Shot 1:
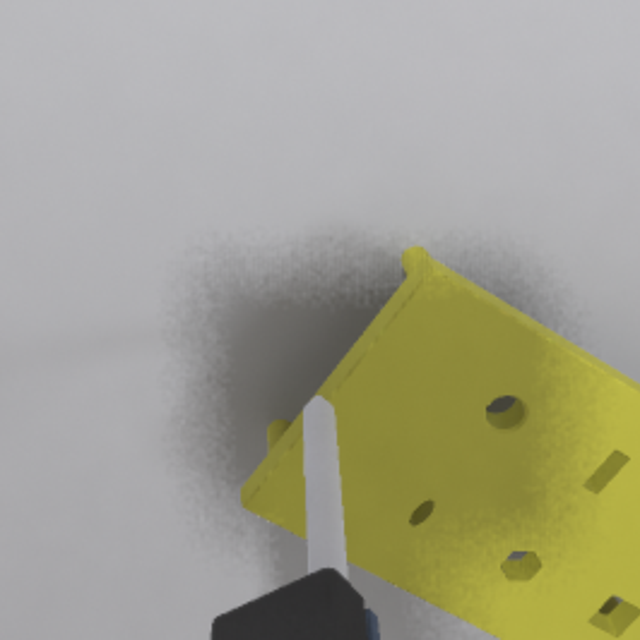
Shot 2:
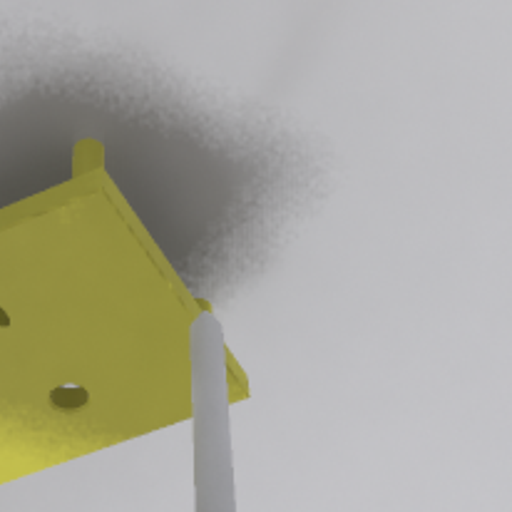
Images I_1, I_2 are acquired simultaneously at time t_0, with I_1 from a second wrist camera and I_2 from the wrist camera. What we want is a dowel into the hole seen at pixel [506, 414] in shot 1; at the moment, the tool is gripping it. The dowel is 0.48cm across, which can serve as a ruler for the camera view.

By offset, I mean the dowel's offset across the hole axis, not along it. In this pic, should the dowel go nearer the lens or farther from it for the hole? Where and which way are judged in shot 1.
Farther

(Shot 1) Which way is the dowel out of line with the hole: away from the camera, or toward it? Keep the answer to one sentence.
It is out of line toward the camera.

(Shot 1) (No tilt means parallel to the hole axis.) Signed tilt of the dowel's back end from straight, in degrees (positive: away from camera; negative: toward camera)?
+5°

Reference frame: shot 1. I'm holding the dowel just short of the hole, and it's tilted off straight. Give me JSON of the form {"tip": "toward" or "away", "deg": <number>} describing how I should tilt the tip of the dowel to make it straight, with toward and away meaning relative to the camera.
{"tip": "away", "deg": 5}

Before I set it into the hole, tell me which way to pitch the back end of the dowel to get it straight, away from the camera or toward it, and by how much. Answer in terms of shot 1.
Toward the camera by 5°

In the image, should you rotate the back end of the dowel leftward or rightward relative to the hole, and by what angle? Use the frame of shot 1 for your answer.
Rightward, 6°

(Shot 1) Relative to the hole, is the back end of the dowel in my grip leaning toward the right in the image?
No

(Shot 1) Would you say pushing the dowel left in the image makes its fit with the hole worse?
Yes
